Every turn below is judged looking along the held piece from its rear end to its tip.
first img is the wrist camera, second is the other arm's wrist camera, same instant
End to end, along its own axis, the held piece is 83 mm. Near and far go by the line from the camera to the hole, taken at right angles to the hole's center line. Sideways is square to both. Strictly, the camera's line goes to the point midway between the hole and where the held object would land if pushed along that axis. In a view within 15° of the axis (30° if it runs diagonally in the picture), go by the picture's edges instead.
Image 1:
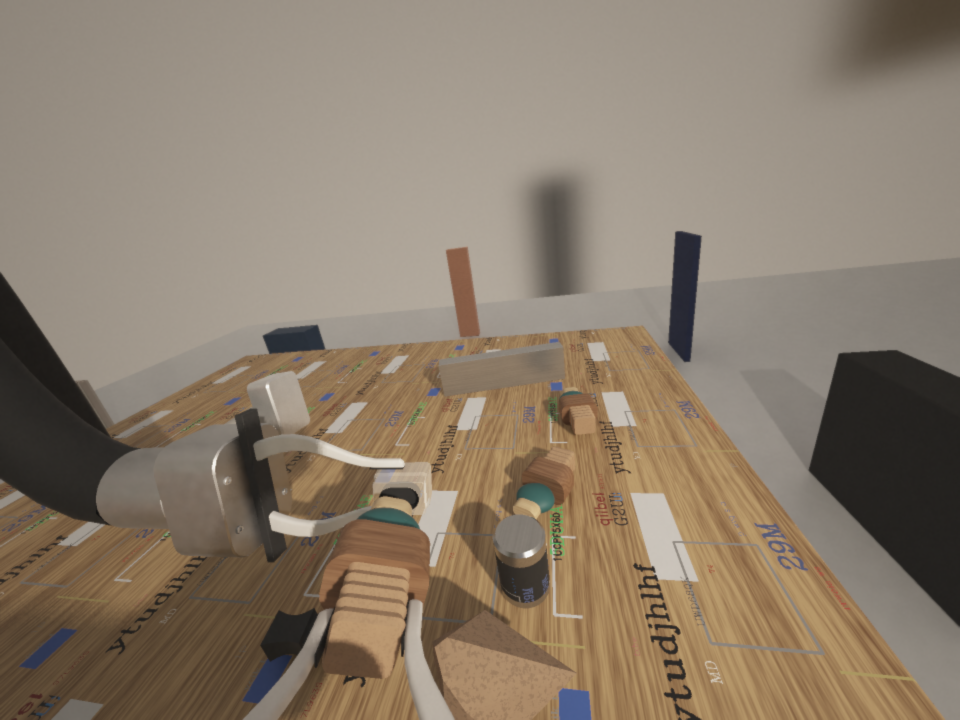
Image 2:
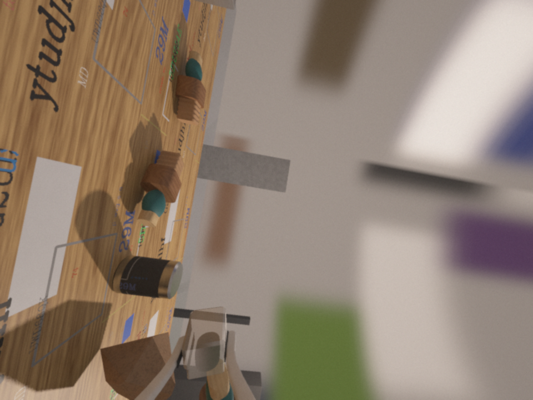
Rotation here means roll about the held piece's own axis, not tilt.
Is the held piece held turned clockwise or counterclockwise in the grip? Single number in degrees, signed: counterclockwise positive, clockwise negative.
-16.0
